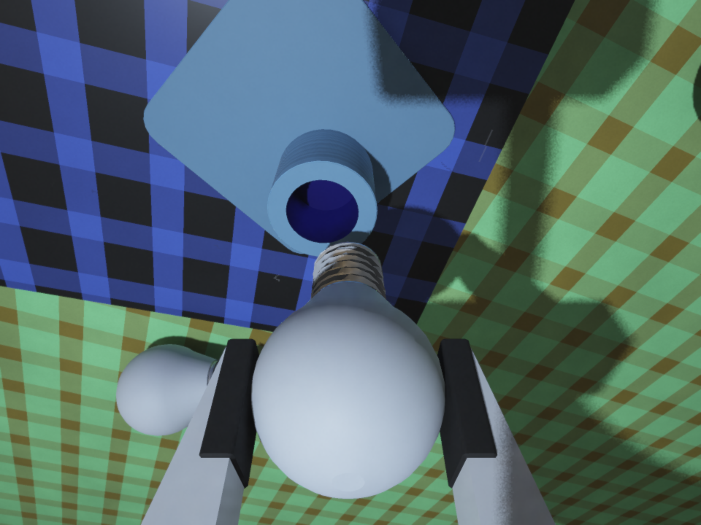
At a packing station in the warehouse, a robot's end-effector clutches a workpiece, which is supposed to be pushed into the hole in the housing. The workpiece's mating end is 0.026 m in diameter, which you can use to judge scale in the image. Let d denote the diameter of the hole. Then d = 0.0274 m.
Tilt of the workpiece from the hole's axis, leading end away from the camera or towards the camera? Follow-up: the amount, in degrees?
away, 4°
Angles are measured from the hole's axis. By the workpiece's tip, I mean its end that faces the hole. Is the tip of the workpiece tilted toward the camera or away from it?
away
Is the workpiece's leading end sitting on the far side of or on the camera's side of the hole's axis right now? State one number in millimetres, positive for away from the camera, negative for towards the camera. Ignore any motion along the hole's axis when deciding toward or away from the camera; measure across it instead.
16.2
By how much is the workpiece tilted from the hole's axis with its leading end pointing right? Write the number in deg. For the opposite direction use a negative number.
0
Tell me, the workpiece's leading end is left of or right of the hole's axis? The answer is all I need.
right
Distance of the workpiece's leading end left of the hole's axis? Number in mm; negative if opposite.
-10.5
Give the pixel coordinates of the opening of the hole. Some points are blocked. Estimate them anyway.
[322, 213]
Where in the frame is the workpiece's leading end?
[348, 269]
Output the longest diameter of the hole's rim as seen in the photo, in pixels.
73 px
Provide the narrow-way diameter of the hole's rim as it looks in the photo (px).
63 px
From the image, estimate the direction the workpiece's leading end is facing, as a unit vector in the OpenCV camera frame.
[0.00, -0.54, 0.84]
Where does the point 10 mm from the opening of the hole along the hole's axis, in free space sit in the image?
[321, 227]
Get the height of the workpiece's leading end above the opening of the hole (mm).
13.2 mm
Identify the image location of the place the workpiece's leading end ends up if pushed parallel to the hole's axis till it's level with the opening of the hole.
[348, 249]
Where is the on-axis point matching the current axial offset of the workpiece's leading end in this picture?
[320, 232]
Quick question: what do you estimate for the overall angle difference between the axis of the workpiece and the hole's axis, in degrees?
4°
